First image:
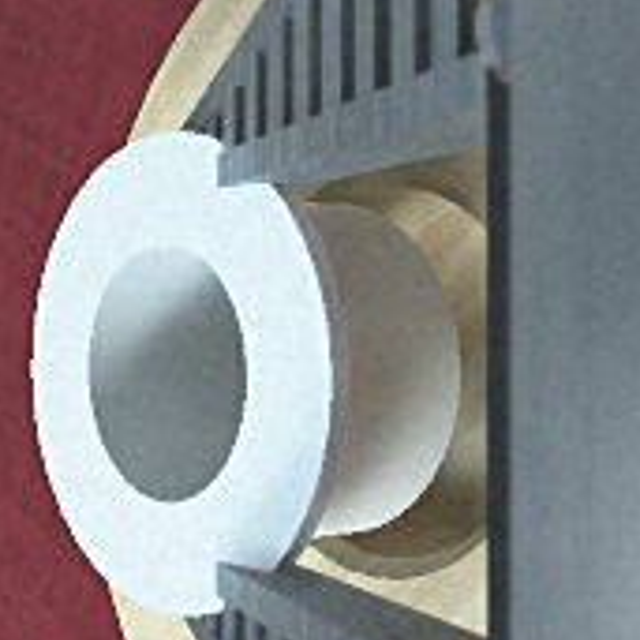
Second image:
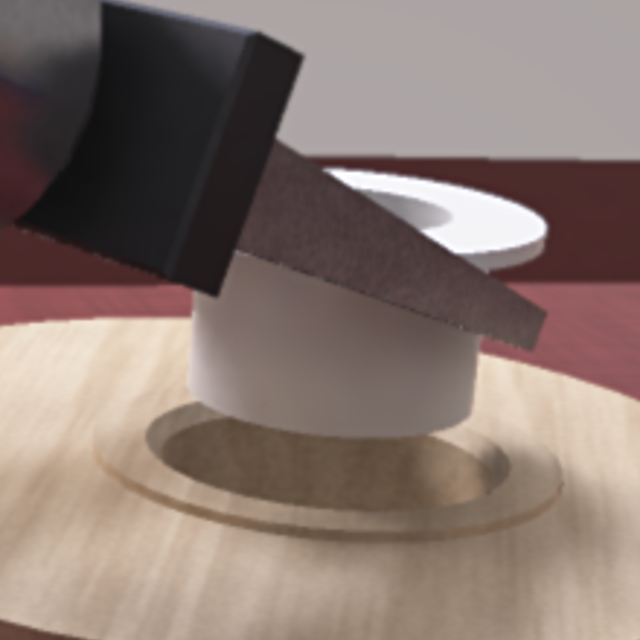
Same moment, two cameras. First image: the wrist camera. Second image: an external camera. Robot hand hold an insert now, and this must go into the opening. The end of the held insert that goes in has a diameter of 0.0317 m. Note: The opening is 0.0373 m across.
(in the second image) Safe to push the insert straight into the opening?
Yes. It's lined up and straight, so guide it straight in.
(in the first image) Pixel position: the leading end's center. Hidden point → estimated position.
[333, 368]
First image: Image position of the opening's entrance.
[373, 372]
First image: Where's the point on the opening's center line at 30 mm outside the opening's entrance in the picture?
[134, 379]
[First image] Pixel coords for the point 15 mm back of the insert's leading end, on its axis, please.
[214, 371]
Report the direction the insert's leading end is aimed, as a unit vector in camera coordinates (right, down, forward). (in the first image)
[0.82, -0.01, 0.57]
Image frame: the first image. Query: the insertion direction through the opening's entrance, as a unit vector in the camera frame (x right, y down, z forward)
[0.82, 0.00, 0.57]
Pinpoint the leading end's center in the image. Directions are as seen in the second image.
[330, 393]
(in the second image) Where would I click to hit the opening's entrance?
[327, 447]
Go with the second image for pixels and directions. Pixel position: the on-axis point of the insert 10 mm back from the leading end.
[338, 306]
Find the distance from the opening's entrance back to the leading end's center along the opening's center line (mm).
7 mm
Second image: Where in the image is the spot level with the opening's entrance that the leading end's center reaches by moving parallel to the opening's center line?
[324, 450]
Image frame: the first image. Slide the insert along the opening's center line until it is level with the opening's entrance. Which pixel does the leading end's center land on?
[382, 366]
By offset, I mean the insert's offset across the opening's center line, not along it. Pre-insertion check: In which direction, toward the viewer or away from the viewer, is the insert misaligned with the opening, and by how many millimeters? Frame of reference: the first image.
Toward the viewer, 1 mm
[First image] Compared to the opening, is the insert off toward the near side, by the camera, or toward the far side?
Toward the near side, 1 mm.
